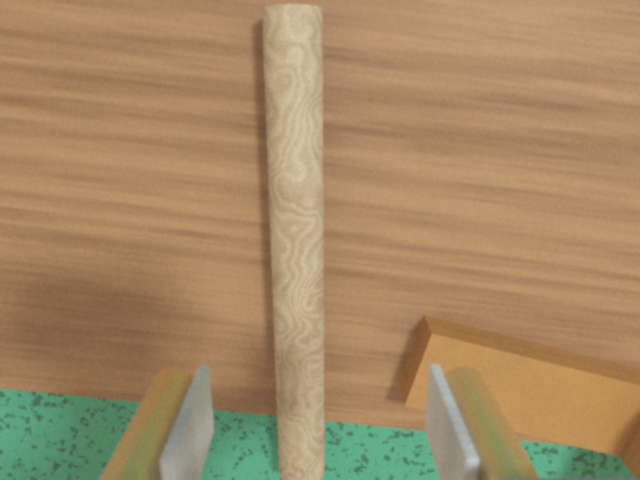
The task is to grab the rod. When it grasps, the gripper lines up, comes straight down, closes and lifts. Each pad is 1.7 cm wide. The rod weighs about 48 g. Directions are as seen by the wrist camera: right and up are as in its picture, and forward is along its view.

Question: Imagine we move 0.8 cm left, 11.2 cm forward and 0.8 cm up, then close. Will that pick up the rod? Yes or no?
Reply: Yes

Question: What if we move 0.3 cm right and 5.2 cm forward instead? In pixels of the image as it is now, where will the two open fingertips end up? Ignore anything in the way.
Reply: (257, 346) and (402, 346)

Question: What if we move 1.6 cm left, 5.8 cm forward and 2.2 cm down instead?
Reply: (201, 409) and (340, 408)
